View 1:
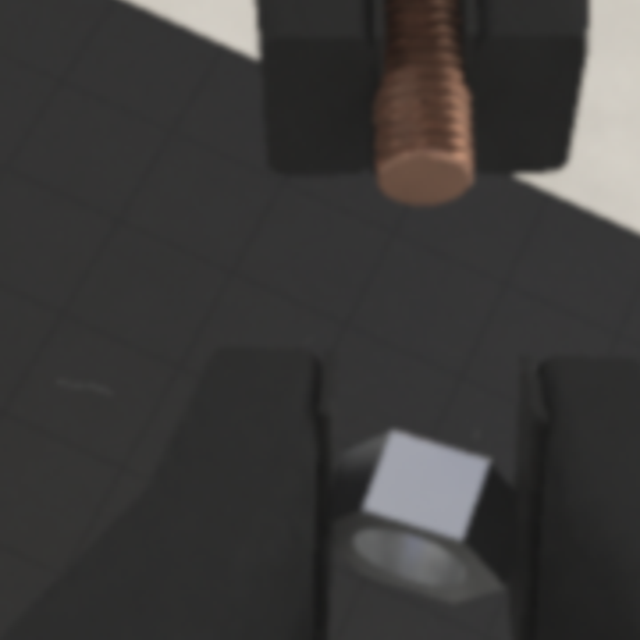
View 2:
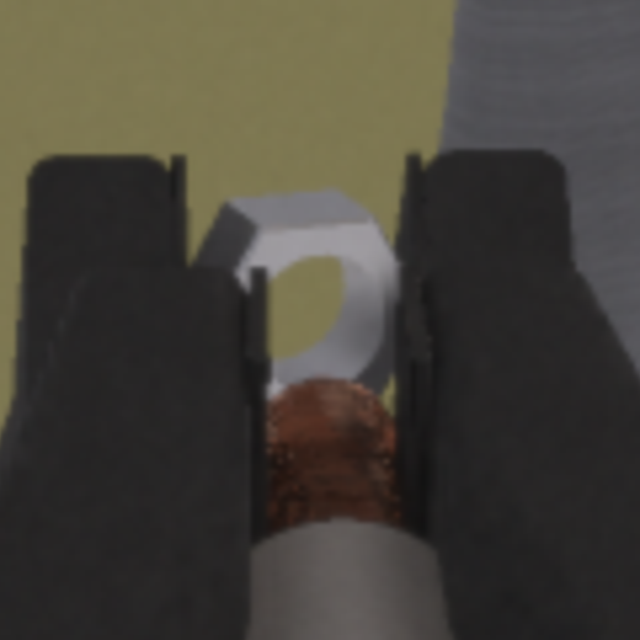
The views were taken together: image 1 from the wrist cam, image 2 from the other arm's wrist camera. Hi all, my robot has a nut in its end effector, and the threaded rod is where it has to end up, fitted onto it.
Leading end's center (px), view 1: [437, 478]
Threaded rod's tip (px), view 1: [424, 181]
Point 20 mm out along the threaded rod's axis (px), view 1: [431, 405]
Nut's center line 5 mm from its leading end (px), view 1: [417, 536]
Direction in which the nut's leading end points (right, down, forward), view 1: [0.32, -0.87, 0.37]
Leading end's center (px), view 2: [318, 323]
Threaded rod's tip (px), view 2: [325, 444]
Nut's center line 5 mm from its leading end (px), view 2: [290, 301]
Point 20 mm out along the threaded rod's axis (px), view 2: [317, 331]
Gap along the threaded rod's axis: 27 mm
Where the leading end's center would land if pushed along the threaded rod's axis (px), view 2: [329, 473]
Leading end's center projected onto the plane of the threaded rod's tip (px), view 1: [428, 170]
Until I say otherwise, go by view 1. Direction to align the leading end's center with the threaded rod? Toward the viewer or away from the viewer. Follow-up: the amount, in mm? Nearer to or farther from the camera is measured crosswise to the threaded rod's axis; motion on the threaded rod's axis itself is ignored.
Away, 2 mm
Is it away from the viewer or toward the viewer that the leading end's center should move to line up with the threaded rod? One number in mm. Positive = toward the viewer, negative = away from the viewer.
-2
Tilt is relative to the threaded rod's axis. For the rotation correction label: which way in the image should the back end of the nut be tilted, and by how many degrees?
Right, 19°
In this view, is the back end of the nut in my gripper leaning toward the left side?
Yes
